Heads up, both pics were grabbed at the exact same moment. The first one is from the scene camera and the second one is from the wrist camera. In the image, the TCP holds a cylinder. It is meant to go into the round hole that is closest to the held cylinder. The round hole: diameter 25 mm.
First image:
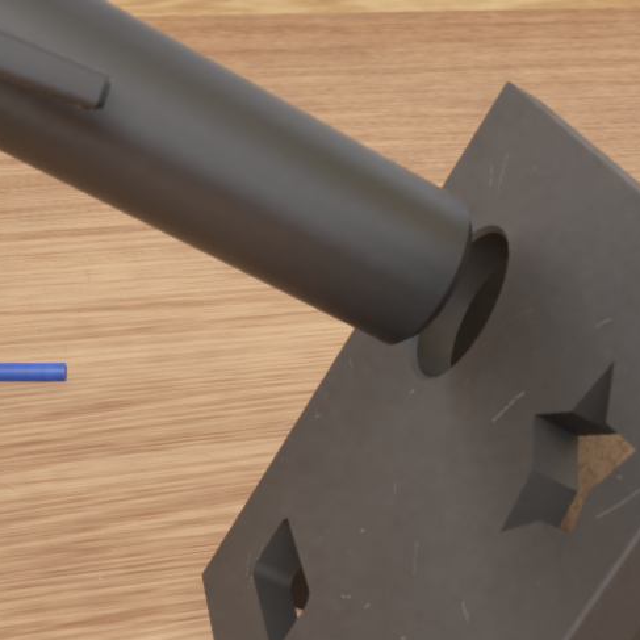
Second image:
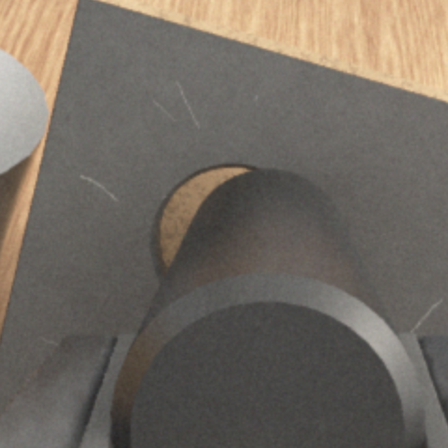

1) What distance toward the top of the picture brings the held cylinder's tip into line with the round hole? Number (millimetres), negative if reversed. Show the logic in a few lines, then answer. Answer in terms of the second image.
Leading end at (267, 247), round hole at (232, 245)
Gap along the axis ≈ 8.1 mm
Pushed straight in, it lands at (267, 238)
Its miss has a component of 7.7 px toward the top of the picture
Scale that way ≈ 6.12 px/mm
Offset = 7.7 / 6.12 = 1.3 mm
Answer: -1.3
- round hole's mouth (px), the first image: (457, 301)
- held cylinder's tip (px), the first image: (431, 275)
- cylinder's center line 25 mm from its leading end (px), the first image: (288, 199)
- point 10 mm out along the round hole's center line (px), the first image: (404, 273)
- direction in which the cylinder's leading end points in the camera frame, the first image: [0.81, 0.41, 0.42]
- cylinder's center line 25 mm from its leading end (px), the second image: (267, 281)
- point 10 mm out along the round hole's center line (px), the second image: (230, 257)
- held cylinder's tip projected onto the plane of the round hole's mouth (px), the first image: (475, 298)
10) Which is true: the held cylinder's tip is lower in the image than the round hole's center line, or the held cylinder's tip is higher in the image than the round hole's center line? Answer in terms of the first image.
higher
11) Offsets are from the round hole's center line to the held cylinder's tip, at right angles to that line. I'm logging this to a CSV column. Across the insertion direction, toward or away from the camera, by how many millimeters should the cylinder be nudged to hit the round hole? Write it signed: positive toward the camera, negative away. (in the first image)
-5.5
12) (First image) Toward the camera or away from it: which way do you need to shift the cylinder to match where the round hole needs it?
Away
